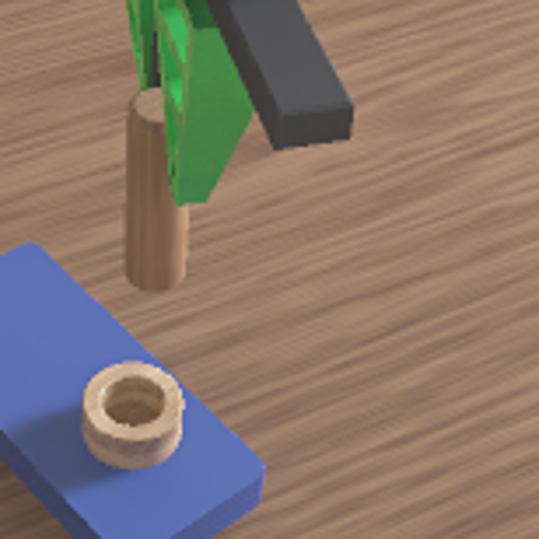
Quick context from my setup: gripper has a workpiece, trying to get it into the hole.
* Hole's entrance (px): x=132, y=400
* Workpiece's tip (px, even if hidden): x=154, y=274
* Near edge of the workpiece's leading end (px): x=154, y=291
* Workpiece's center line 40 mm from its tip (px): x=161, y=107
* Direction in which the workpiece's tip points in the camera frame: [-0.06, 0.72, 0.69]
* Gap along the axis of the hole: 36 mm
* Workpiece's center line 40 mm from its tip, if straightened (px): x=161, y=107
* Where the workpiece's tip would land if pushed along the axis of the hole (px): x=149, y=397
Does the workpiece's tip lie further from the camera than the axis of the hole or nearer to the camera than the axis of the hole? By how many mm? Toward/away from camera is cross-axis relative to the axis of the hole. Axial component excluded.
Further, 1 mm
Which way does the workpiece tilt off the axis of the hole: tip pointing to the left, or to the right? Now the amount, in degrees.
0°
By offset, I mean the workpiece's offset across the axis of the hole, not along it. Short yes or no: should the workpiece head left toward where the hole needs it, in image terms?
Yes
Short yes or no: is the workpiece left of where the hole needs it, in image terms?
No
